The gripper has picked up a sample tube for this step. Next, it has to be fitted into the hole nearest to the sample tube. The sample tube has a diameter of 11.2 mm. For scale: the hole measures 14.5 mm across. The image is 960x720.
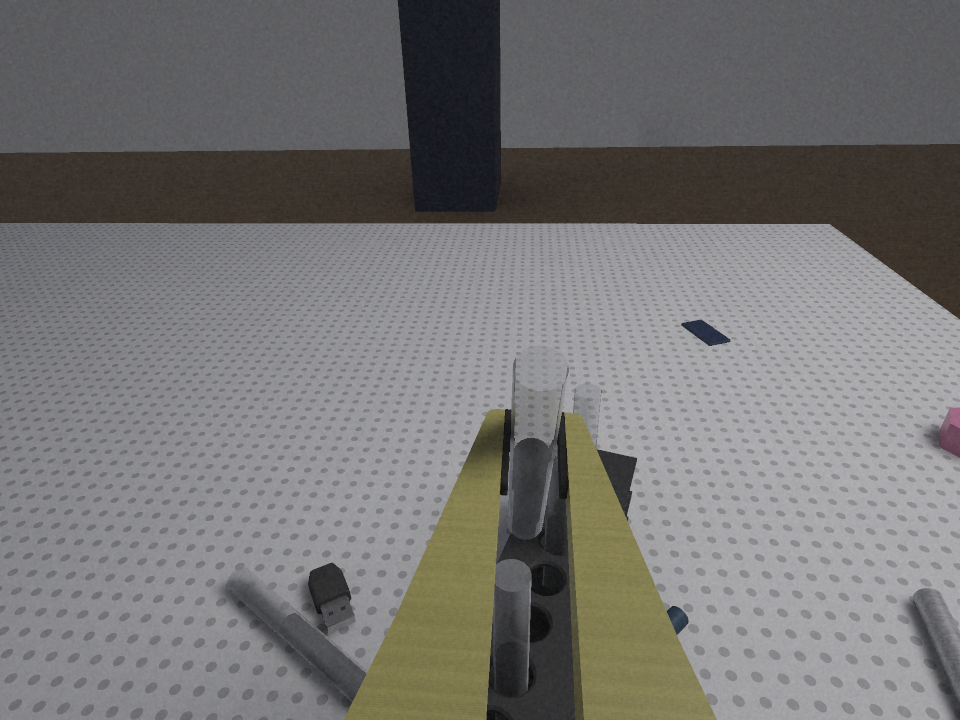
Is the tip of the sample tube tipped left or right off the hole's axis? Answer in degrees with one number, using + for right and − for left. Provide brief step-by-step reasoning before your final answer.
Tip at (525, 523)
50 mm back along its center line: (532, 450)
If it were straight, that would be at (527, 393)
The difference has a component of 6.2 px right
At about 3.85 px/mm, that's 6.2 / 3.85 = 1.6 mm
Its top leans asin(1.6 / 50) = 2° that way, so its tip points left
Final answer: -2
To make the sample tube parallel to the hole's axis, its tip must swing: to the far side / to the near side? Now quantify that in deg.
Near side, 23 degrees
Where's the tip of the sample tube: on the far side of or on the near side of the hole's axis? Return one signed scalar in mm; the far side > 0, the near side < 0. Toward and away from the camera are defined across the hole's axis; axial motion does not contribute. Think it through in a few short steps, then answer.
Tip at (525, 523), hole at (529, 621)
Gap along the axis ≈ 43.1 mm
Pushed straight in, it lands at (523, 610)
Its miss has a component of 11.0 px to the far side
Scale that way ≈ 2.52 px/mm
Offset = 11.0 / 2.52 = 4.4 mm
Final answer: +4.4
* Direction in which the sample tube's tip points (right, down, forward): [0.03, 0.59, 0.81]
